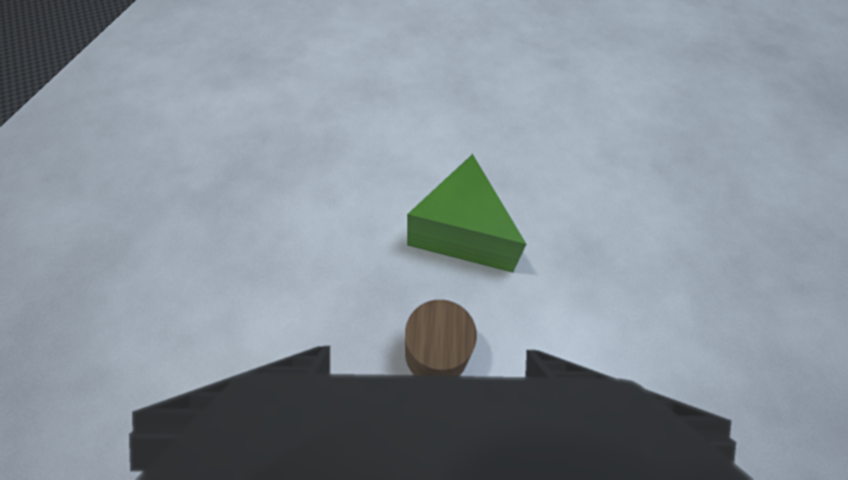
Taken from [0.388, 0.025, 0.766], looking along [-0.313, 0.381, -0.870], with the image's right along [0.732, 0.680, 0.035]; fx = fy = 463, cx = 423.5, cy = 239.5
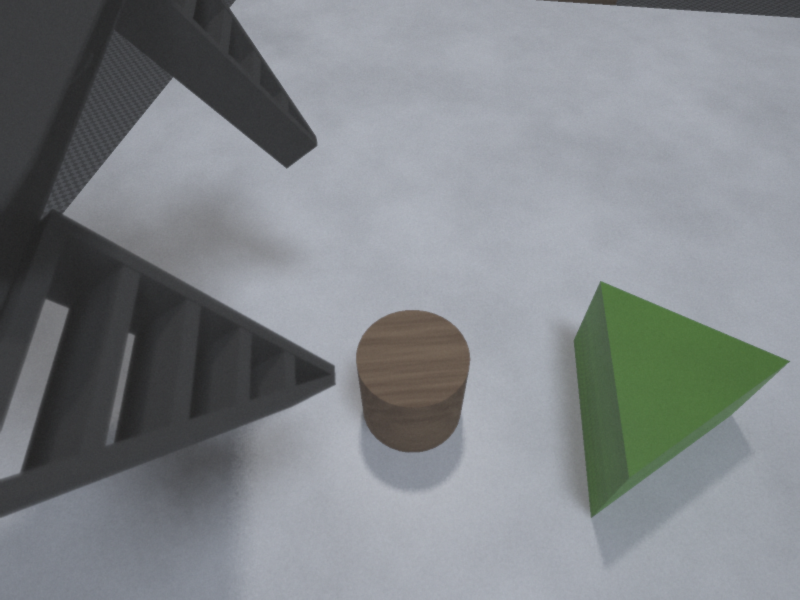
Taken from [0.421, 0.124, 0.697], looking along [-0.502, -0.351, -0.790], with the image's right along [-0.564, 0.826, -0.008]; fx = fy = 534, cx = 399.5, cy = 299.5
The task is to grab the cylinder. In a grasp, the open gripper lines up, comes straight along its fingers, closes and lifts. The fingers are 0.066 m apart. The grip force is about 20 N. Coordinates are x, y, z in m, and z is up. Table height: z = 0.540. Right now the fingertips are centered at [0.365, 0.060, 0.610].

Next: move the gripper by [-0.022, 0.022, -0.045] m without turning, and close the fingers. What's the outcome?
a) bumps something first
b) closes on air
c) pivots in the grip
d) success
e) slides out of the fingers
d

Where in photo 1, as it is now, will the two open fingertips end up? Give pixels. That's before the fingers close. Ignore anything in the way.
[348, 320] and [493, 323]
